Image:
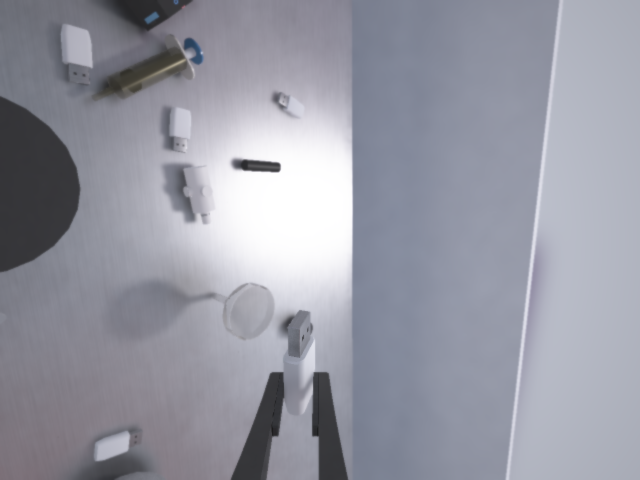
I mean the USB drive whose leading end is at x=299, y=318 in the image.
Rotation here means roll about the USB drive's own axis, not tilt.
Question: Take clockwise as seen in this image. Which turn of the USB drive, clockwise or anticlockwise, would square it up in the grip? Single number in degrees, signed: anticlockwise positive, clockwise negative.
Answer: 16

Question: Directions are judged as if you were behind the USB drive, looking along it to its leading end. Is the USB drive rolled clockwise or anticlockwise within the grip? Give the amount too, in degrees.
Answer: anticlockwise, 16 degrees
